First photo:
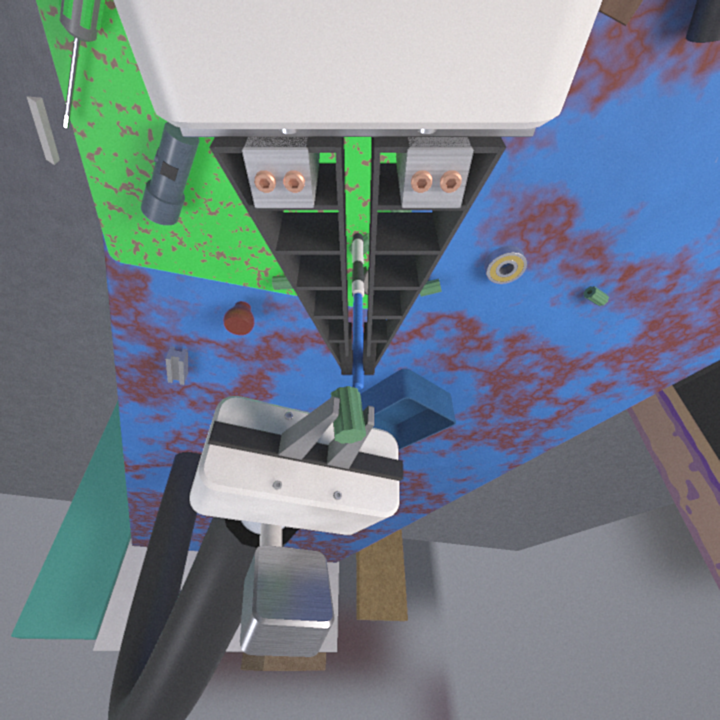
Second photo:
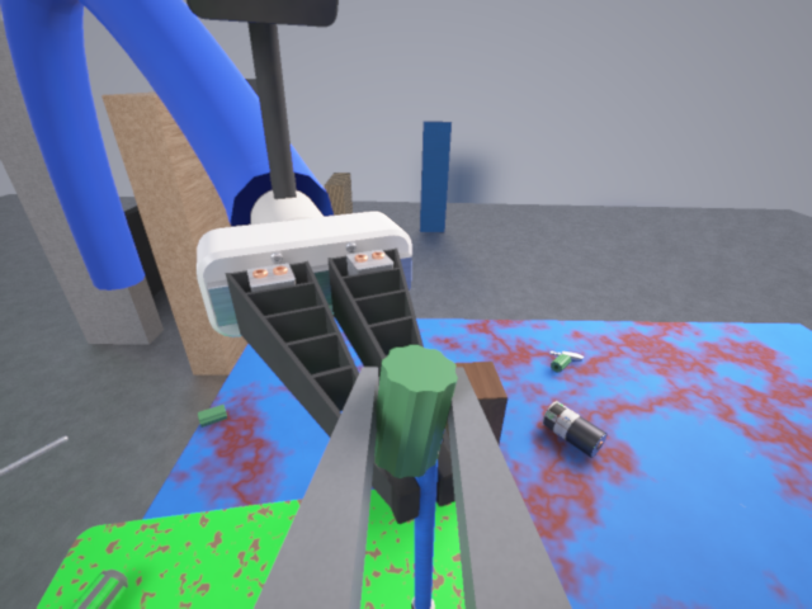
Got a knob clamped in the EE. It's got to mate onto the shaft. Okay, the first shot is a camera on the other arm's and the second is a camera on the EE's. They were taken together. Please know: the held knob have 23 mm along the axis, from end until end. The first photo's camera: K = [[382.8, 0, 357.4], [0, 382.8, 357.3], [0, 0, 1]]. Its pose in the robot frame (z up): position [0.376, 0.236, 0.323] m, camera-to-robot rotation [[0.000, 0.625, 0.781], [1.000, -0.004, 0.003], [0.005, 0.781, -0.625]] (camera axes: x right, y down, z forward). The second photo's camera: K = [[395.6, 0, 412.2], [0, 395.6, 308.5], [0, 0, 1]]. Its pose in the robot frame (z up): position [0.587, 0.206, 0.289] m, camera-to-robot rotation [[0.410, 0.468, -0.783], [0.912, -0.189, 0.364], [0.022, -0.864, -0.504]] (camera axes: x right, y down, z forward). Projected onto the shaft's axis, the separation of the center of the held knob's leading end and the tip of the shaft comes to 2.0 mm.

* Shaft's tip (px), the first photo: [357, 388]
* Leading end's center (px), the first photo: [344, 393]
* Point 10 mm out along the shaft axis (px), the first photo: [357, 405]
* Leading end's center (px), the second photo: [404, 450]
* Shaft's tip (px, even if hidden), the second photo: [426, 442]
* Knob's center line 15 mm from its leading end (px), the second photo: [414, 398]
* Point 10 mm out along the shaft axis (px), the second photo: [427, 408]
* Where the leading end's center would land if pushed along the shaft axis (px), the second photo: [404, 457]
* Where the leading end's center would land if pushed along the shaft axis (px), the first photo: [344, 390]

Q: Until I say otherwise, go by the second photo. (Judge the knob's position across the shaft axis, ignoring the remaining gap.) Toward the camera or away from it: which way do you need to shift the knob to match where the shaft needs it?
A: Away

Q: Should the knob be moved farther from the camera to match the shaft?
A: Yes

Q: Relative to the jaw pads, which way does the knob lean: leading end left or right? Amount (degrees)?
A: 8° left

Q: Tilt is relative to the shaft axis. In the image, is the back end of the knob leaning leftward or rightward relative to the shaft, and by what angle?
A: Rightward, 8°

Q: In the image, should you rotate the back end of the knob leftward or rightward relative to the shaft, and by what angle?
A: Leftward, 8°

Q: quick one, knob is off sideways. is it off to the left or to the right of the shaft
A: to the left

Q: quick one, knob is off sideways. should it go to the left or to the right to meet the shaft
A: to the right

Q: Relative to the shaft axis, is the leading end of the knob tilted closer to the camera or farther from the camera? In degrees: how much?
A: 1° farther
